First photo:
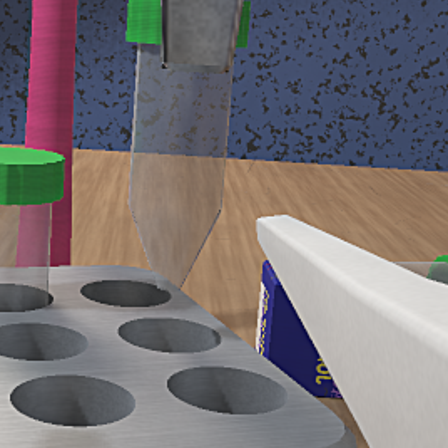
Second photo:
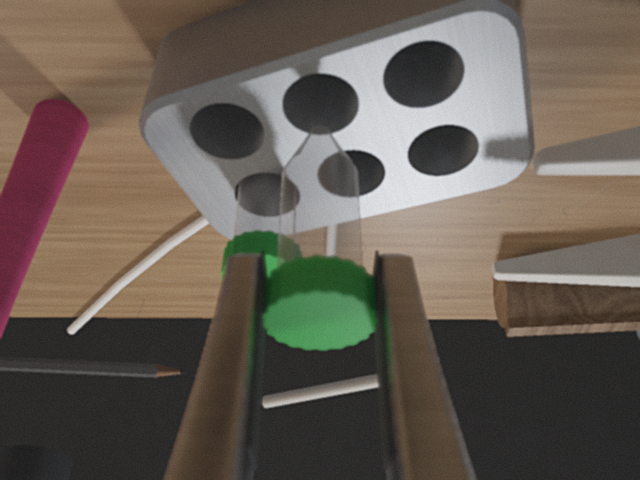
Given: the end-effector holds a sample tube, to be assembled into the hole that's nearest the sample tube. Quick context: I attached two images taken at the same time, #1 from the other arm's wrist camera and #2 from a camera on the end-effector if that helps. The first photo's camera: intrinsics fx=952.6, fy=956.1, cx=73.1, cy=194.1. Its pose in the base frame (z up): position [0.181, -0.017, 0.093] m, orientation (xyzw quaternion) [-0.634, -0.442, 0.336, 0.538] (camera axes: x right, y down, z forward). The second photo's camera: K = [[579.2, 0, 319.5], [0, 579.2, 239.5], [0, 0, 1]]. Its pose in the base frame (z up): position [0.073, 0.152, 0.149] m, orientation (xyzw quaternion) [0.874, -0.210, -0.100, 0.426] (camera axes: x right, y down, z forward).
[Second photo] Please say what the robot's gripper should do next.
It's lined up and straight, so slide it straight in.
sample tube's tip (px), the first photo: (168, 287)
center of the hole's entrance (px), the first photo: (169, 334)
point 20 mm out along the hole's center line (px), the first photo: (177, 230)
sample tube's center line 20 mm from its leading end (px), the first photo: (176, 182)
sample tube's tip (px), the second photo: (320, 132)
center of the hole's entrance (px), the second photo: (320, 105)
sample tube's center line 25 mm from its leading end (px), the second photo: (320, 210)
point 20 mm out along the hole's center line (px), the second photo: (321, 162)
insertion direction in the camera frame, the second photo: [0.00, -0.79, 0.62]
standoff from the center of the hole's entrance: 0.9 cm
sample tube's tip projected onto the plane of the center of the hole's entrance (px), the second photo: (319, 108)
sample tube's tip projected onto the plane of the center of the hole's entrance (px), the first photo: (165, 333)

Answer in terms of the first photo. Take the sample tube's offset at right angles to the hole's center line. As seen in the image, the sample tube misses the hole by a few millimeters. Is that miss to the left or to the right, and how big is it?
To the left, 1 mm

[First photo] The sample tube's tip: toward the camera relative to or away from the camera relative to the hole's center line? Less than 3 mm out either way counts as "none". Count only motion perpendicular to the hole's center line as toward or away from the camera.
none
